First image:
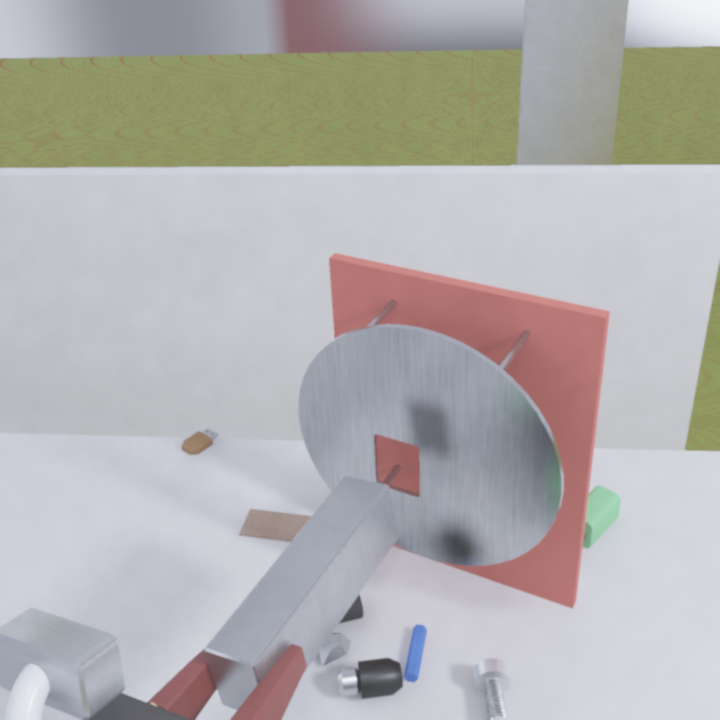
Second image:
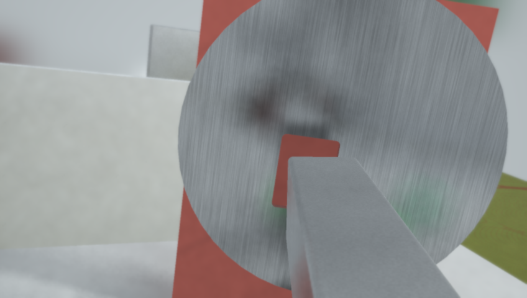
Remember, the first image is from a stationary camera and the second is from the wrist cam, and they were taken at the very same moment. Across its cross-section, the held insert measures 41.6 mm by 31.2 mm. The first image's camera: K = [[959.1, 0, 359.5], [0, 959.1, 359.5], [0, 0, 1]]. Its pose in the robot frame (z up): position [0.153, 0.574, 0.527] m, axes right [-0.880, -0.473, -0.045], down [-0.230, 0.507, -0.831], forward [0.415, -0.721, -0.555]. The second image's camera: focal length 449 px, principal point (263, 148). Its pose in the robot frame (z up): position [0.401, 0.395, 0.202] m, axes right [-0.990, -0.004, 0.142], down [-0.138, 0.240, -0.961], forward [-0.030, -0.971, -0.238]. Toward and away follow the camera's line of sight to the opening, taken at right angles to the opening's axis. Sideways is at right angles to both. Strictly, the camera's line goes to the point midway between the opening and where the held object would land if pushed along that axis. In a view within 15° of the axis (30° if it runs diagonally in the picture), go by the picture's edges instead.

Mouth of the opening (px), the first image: (397, 466)
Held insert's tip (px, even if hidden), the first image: (371, 506)
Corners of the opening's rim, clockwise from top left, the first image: (373, 433), (419, 446), (420, 498), (376, 484)
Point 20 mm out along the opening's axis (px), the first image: (382, 485)
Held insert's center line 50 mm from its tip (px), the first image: (330, 561)
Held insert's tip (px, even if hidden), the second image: (320, 200)
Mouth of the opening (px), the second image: (305, 174)
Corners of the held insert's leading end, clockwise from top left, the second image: (290, 158), (355, 159), (350, 240), (288, 239)
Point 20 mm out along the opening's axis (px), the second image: (308, 186)
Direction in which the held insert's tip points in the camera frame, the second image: [0.00, -0.24, 0.97]
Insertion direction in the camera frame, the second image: [0.00, -0.24, 0.97]
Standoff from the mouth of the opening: 41 mm
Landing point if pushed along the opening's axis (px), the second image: (311, 173)
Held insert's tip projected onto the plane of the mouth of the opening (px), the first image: (402, 466)
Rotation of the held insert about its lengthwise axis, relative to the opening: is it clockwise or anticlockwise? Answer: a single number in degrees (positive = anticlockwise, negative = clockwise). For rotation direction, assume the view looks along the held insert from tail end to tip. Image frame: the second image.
+8
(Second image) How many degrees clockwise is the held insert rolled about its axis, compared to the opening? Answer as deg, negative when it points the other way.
-8
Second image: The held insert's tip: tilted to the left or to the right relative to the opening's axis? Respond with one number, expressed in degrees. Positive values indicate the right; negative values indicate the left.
0
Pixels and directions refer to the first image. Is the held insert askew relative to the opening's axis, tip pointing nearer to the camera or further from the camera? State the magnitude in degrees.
0°
